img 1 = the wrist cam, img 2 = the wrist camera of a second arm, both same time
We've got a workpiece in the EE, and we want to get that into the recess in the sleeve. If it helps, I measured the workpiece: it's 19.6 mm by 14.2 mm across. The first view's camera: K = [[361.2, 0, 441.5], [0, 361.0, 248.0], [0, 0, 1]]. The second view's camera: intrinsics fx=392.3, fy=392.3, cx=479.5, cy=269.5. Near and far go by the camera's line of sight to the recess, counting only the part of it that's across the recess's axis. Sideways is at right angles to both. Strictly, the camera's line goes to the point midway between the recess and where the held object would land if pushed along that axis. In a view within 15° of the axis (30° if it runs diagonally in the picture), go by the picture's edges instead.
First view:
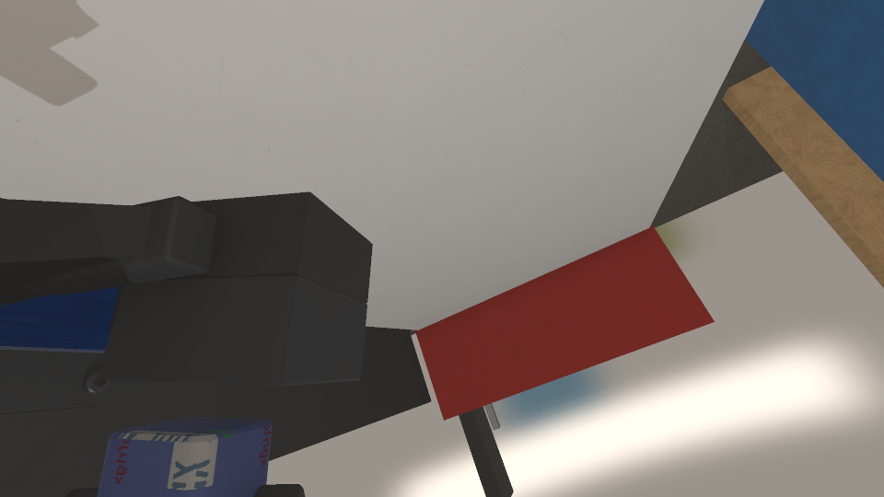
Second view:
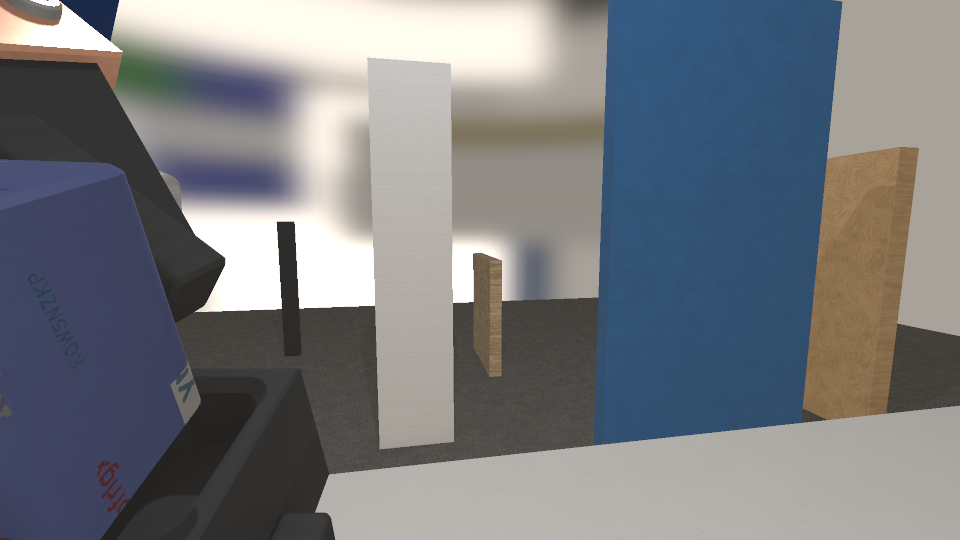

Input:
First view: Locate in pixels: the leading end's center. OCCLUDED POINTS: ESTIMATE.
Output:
[196, 425]
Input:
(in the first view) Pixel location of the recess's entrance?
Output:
[246, 380]
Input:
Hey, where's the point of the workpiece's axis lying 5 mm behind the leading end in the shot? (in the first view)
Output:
[191, 460]
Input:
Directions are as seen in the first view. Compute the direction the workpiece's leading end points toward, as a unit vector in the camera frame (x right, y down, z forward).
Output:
[-0.03, -0.96, 0.27]
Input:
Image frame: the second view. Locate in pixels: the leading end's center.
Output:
[78, 471]
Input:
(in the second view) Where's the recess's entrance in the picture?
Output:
[159, 445]
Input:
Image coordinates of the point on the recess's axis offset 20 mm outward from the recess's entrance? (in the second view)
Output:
[82, 308]
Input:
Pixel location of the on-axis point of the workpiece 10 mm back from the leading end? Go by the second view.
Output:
[32, 390]
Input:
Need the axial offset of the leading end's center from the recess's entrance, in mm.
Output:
7.0
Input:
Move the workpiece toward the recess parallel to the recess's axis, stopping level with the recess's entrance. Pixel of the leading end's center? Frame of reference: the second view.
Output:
[110, 514]
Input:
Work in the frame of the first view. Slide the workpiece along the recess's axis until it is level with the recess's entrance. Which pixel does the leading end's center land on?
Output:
[206, 378]
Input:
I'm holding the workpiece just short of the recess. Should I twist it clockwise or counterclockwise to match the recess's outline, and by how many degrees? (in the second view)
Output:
Clockwise, 5.1 degrees.
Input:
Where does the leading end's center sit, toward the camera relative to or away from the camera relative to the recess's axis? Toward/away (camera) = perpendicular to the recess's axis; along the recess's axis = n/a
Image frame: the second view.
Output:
Toward
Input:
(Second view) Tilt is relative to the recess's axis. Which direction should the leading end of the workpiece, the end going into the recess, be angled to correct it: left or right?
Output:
right
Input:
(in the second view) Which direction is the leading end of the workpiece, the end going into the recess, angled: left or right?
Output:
left
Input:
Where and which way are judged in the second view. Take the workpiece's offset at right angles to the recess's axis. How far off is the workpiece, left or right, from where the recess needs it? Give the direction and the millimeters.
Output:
6.2 mm left
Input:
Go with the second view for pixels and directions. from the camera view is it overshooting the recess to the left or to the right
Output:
to the left
